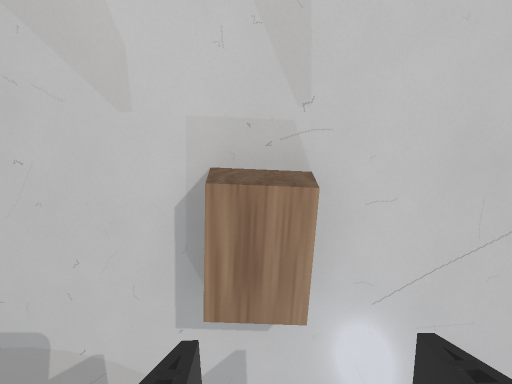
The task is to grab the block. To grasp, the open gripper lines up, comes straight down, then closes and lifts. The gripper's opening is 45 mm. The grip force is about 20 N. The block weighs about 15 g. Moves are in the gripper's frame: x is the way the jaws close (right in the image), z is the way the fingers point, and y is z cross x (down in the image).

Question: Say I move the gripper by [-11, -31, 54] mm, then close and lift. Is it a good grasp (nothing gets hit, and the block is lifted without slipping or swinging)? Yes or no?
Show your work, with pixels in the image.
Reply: Open fingertips: [177, 168] and [325, 164]
Their height above the table: 5 mm
Way in: clear.
The fingers overlap it by 12 mm from their tips.
Width at the pads: 31 mm
Once gripped, the pads press on it head-on.
Weight: about 15 g
Center of mass: [258, 245], 21 mm horizontally from the middle of where it's gripped
The pads can hold that.
Answer: Yes

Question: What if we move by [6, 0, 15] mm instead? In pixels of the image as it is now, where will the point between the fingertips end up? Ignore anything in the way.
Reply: [325, 328]
